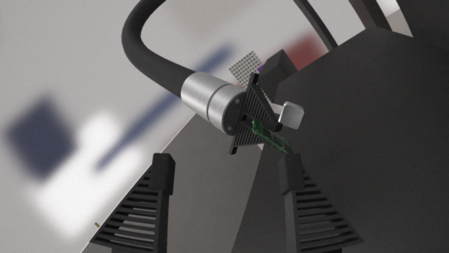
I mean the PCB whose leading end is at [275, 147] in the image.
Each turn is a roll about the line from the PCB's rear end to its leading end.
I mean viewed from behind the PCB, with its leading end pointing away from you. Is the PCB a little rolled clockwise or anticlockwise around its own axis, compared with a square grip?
anticlockwise
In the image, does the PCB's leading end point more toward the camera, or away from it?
toward
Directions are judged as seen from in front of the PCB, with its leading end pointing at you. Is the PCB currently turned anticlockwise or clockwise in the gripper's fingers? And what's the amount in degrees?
clockwise, 19°
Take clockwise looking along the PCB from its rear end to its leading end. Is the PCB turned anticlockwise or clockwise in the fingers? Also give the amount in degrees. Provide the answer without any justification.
anticlockwise, 19°
